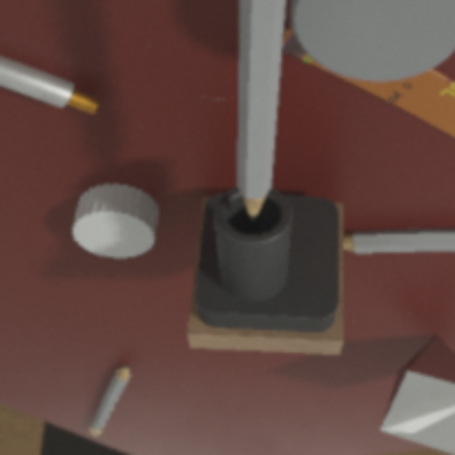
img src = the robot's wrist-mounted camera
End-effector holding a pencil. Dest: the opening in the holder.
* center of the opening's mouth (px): [253, 212]
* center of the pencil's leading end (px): [252, 219]
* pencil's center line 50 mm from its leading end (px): [257, 102]
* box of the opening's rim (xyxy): [225, 191, 280, 233]
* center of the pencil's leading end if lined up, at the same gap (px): [253, 211]
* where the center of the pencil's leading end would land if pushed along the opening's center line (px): [252, 219]
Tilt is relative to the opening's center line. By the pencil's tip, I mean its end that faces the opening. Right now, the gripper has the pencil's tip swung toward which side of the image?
Left
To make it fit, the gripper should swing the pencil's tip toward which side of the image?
Right
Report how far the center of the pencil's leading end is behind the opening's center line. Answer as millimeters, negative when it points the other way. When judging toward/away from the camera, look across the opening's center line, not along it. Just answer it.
-3
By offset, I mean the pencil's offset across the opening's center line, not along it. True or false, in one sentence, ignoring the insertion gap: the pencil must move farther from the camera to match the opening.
True, it must move farther from the camera.
